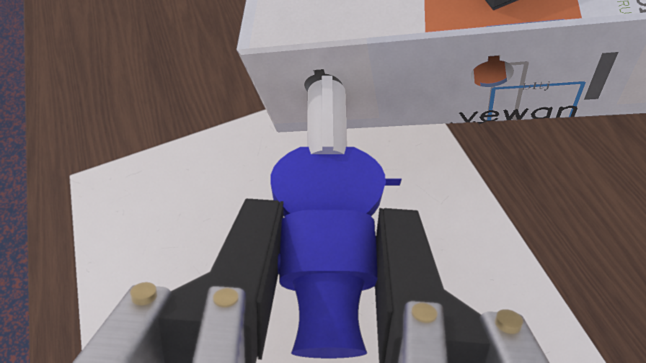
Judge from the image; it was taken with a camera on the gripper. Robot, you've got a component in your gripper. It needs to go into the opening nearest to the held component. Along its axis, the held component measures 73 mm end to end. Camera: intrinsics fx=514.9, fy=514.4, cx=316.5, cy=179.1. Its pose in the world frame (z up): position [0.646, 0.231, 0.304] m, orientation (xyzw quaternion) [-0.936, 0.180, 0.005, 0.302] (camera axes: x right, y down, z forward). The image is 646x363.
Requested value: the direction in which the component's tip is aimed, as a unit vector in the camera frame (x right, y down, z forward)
[0.00, -0.89, 0.46]
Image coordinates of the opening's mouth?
[323, 86]
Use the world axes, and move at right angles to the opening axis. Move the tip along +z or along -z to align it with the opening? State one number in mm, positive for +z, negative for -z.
+1.4
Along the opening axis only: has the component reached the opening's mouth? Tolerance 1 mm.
yes
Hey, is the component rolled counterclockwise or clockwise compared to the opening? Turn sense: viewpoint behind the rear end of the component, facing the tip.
clockwise
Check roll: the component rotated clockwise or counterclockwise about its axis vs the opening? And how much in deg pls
12° clockwise
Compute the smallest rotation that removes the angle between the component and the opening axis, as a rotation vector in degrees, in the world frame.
[-1, 1, -4]
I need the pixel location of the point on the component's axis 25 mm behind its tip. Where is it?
[327, 165]
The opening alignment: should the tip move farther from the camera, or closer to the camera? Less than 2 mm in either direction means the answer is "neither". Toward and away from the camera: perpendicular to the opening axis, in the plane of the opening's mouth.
neither
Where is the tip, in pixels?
[326, 90]
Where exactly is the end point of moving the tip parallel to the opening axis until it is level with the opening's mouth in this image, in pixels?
[326, 89]
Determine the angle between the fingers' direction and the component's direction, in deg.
33
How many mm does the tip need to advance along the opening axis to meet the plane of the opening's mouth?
0.5 mm
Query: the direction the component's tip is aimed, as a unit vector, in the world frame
[0.35, 0.93, 0.12]
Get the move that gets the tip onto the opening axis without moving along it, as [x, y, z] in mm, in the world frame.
[-0.8, 0.2, 1.4]
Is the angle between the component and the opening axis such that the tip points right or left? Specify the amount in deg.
4° left
